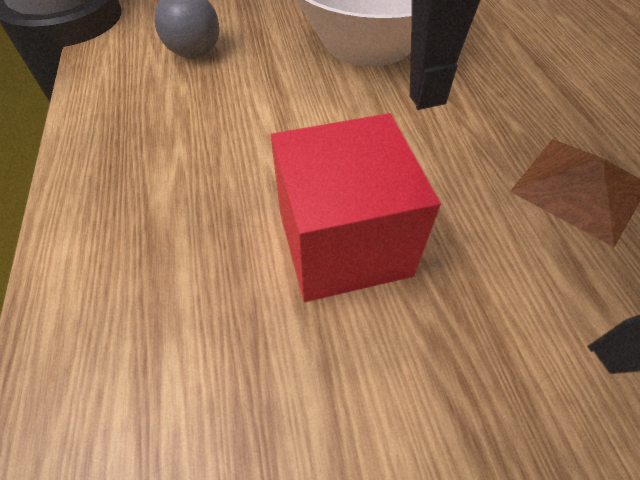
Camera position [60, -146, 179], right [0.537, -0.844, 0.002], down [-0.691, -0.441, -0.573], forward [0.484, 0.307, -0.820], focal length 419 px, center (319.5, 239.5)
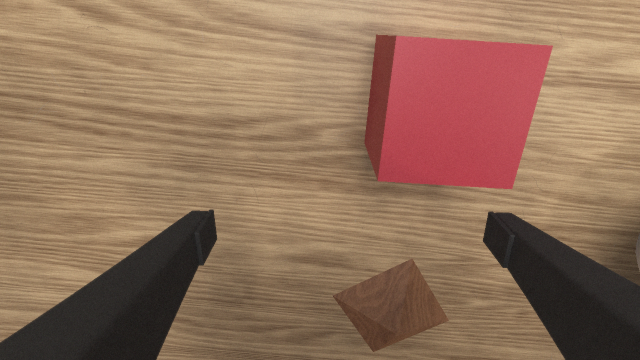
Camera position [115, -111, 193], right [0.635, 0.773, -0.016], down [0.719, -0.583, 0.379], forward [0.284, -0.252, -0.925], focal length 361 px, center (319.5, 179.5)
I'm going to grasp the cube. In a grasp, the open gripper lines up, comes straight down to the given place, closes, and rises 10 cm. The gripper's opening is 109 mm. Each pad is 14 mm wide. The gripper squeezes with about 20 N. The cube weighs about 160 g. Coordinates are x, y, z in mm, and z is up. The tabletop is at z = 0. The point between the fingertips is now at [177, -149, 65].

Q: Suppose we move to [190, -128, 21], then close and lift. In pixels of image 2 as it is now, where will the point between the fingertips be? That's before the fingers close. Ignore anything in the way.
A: [393, 177]

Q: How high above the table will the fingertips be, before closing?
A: 21 mm

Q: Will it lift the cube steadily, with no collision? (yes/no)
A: no

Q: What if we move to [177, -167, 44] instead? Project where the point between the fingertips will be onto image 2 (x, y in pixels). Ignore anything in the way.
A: [316, 224]

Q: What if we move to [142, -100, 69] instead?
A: [403, 77]

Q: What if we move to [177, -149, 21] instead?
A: [344, 183]

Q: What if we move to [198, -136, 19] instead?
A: [388, 195]
